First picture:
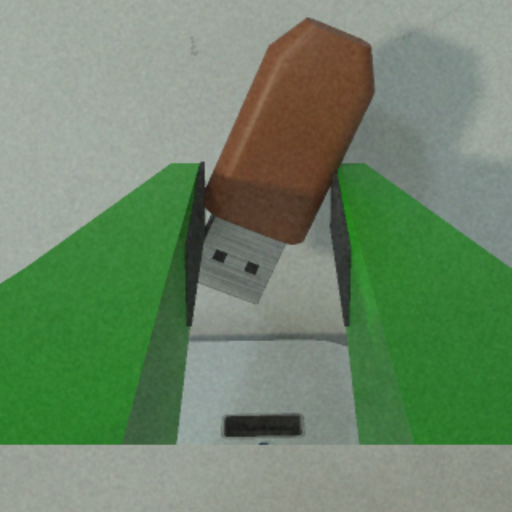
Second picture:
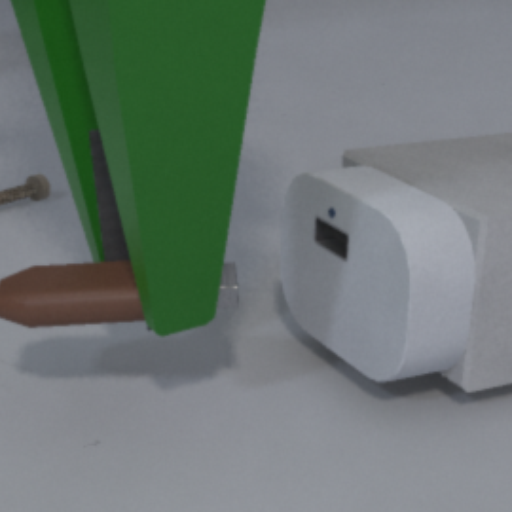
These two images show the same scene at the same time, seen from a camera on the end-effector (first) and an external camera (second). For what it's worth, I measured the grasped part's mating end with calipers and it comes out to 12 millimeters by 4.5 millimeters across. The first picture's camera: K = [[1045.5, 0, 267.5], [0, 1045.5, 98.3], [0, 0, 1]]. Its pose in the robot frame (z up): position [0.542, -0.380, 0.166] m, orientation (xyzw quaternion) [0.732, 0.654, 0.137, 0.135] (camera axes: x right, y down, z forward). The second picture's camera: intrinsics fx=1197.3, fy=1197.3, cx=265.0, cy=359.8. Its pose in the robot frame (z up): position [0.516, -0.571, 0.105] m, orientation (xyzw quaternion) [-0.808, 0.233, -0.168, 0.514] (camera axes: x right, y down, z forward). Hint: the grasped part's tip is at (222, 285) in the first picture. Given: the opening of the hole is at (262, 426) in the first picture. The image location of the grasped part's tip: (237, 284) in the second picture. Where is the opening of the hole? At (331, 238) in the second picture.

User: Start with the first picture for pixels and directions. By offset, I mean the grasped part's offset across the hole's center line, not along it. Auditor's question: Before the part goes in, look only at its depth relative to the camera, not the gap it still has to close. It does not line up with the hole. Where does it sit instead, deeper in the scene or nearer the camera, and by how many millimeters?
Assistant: Deeper in the scene, 4.2 mm
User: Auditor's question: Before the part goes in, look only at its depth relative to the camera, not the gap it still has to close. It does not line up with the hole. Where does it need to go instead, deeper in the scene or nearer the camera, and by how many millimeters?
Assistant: Nearer the camera, 4.2 mm
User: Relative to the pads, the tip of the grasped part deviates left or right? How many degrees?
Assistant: left, 23 deg
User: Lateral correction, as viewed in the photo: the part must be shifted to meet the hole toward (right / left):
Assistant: Right
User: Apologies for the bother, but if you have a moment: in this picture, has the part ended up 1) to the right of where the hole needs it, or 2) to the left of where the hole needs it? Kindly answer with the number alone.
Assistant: 2
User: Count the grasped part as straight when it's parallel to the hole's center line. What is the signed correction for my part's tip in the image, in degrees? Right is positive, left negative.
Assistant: 24°
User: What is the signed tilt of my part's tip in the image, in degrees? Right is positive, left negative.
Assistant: -24°
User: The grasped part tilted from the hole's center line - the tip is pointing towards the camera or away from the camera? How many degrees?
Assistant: towards, 4 deg
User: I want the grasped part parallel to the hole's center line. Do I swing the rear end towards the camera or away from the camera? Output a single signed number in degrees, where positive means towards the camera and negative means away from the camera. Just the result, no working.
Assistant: +4
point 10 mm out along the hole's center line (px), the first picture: (262, 375)
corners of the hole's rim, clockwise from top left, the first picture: (224, 416), (300, 415), (302, 435), (224, 437)
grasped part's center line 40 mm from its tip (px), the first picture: (326, 59)
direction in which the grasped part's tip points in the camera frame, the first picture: [-0.39, 0.88, 0.27]
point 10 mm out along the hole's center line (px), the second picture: (287, 244)
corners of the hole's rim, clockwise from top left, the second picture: (316, 217), (348, 235), (346, 260), (315, 240)
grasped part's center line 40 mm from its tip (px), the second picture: (23, 296)
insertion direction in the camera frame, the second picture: [0.89, -0.16, 0.43]
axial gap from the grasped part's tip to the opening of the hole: 23.9 mm
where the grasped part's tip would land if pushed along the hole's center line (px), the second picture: (345, 267)
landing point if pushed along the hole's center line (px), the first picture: (225, 409)
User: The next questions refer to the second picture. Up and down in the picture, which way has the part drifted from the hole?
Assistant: Down
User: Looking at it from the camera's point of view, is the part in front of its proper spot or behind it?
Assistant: front
